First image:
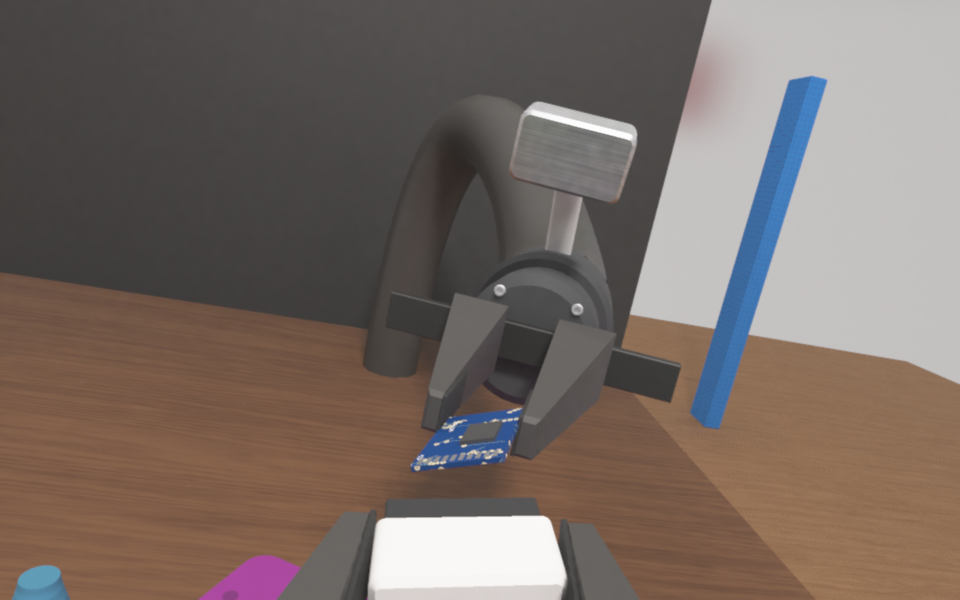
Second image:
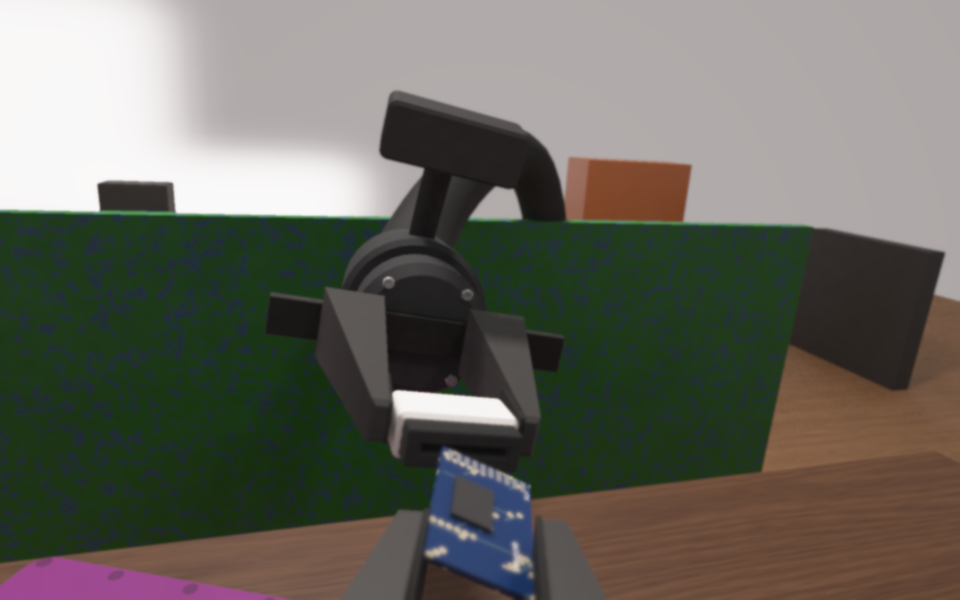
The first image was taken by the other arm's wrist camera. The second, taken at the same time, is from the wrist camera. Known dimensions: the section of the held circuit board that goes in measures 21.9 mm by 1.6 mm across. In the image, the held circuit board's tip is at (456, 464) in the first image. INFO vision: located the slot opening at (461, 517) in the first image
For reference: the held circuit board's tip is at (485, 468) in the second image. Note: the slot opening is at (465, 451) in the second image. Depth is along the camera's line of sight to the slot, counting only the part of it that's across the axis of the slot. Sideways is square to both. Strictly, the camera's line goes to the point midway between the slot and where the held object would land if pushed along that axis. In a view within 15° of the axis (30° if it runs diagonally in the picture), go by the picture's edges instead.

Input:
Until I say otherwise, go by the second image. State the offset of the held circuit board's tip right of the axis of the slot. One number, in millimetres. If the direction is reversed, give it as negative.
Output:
2.2
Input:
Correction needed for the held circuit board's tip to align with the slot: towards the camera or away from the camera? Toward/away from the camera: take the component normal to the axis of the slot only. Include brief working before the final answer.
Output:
The second image: leading end at (485, 468), slot at (465, 451)
The first image: leading end at (456, 464), slot at (461, 517)
Let g be the gap along the axis, d the offset away from the second image's camera, and s the offset to the right in the second image
s ≈ 2.2 mm
In the second image it looks 5.5 mm out along the axis: 0.5 g + 0.87 d - 0.01 s = 5.5
In the first image it looks 11.4 mm out along the axis: 0.61 g - 0.56 d + 0.56 s = 11.4
Solving: g = 14.7 mm, d = -2.1 mm
Answer: Away
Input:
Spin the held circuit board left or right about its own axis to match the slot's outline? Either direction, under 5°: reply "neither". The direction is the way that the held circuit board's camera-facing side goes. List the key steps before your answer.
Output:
Across its leading end, its midline runs from (441, 448) to (528, 487)
Matched to the slot, that would run from (438, 458) to (532, 477)
So it's rolled about 14° right
Answer: Left
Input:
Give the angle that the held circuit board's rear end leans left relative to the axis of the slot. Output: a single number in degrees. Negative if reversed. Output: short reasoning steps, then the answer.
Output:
Leading end at (485, 468)
30 mm back along its center line: (480, 563)
If it were straight, that would be at (532, 545)
The difference has a component of 54.4 px left
At about 5.63 px/mm, that's 54.4 / 5.63 = 9.7 mm
Its rear end leans asin(9.7 / 30) = 19° that way, so its leading end points right
Answer: 19
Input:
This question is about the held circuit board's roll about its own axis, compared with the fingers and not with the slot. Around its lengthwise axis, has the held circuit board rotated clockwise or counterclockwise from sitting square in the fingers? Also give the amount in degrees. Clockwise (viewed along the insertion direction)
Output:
24° clockwise
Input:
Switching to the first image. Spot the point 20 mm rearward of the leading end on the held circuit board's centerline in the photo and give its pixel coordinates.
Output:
(474, 433)
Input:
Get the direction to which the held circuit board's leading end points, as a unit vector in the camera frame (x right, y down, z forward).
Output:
[-0.20, 0.15, -0.97]
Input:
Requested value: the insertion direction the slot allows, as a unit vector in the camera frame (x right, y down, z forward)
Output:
[0.08, 0.32, -0.94]
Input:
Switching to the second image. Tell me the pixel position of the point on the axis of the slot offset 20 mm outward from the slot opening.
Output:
(488, 491)
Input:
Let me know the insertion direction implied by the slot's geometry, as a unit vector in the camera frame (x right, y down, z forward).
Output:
[-0.27, -0.22, 0.94]
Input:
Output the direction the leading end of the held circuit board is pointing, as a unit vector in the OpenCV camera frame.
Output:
[0.04, -0.32, 0.95]
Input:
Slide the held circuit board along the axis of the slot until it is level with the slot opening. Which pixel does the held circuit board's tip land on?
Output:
(468, 440)
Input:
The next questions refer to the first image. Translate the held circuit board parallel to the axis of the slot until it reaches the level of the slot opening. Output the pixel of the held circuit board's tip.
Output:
(459, 505)
